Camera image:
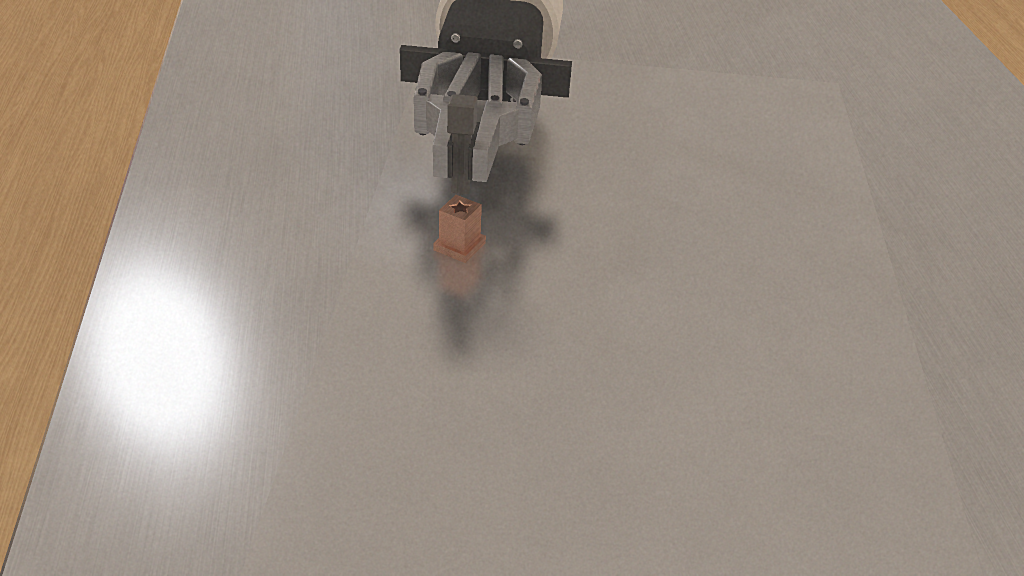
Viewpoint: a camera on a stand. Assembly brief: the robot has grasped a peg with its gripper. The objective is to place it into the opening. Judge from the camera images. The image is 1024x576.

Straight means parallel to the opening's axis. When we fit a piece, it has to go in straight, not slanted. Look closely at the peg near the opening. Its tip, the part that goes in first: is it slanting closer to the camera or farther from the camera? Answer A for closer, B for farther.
A
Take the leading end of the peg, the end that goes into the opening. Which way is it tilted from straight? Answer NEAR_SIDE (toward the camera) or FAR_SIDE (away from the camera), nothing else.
NEAR_SIDE
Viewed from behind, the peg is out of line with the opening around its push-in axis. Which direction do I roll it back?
Clockwise
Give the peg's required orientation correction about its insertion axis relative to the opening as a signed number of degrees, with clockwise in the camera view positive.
23°
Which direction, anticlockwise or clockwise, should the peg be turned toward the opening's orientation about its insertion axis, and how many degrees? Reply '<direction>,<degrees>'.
clockwise,23
